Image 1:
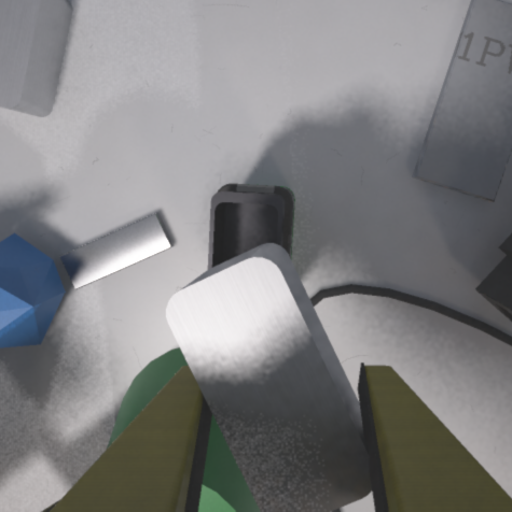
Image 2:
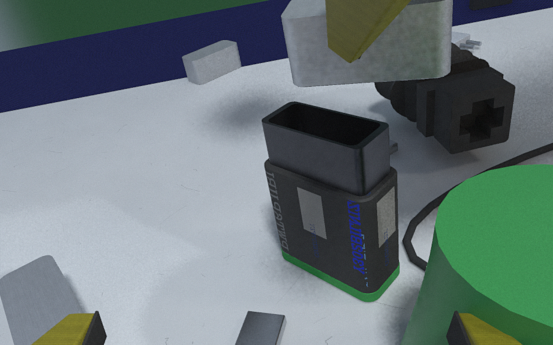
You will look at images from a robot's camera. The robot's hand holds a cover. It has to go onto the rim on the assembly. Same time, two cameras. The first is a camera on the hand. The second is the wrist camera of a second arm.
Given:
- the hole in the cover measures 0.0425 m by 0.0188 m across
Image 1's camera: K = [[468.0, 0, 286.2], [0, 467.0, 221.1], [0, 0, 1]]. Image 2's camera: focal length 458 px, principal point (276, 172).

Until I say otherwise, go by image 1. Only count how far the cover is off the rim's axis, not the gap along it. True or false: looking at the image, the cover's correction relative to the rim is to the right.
False
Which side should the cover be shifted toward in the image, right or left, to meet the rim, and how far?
Left, 9.8 mm
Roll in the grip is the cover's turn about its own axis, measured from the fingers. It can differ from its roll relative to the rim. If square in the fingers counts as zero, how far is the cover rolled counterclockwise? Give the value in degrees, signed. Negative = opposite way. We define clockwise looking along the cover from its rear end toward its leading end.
25.5
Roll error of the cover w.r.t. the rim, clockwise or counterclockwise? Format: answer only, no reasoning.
counterclockwise
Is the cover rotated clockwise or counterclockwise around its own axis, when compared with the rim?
counterclockwise
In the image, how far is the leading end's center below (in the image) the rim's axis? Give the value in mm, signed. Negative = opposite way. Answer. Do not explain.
12.9
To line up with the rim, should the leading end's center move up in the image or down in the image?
up
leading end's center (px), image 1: (280, 352)
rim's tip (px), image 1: (242, 277)
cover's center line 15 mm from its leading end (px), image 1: (274, 381)
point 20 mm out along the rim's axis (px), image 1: (231, 296)
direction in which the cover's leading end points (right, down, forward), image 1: [0.07, -0.07, 1.00]
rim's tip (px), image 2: (321, 122)
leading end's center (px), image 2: (369, 67)
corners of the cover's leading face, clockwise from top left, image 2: (303, 59), (446, 47), (451, 77), (290, 88)
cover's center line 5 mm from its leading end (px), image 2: (368, 51)
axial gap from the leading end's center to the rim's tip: 16.3 mm
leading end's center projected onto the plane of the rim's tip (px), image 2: (372, 116)
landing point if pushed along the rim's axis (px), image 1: (283, 329)
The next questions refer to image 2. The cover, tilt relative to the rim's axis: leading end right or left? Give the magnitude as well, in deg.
1.3° right
